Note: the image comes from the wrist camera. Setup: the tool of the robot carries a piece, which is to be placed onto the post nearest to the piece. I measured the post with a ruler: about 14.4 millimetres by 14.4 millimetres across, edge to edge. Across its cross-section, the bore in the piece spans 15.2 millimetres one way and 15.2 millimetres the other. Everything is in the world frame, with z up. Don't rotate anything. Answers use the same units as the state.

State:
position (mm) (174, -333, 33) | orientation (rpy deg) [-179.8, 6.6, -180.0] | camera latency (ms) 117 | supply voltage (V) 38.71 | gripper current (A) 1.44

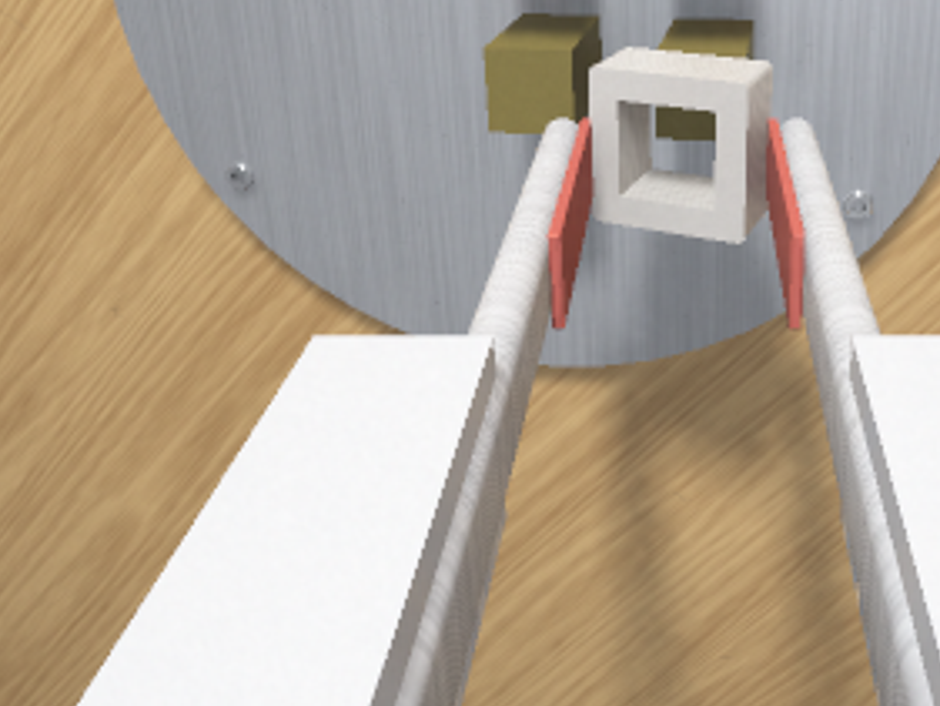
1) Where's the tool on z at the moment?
33
